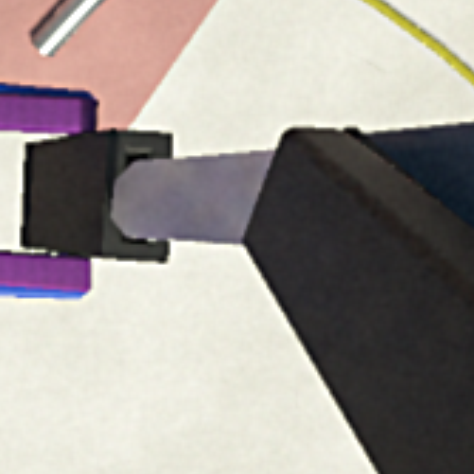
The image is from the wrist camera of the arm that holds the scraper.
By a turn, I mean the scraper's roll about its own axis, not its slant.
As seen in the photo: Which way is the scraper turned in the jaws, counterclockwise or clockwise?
Clockwise
